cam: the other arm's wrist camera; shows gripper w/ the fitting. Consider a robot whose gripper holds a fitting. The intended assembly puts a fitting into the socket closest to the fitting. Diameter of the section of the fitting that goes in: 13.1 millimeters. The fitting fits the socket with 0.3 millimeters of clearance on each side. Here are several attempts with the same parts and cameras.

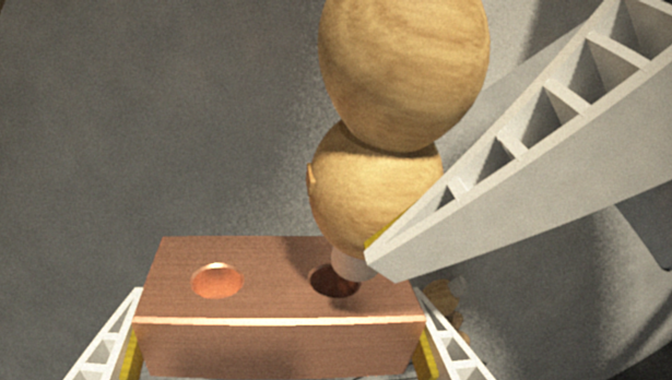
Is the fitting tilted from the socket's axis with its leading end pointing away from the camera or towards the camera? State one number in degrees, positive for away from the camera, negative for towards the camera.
+10
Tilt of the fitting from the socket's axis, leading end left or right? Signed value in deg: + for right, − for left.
-3
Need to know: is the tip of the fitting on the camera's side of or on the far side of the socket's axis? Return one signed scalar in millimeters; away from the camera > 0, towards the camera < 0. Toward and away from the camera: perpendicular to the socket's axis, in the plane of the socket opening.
-1.4

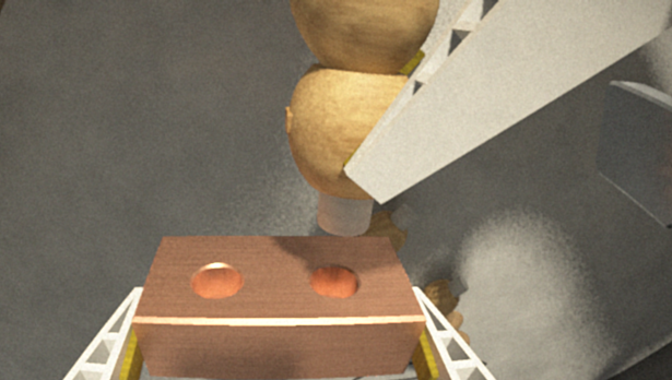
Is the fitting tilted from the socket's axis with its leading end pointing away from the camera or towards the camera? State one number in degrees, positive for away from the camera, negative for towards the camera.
0
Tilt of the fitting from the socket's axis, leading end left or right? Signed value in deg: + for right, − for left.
0
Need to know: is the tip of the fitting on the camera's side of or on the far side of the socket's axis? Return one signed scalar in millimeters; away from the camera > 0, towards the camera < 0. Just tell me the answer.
0.0
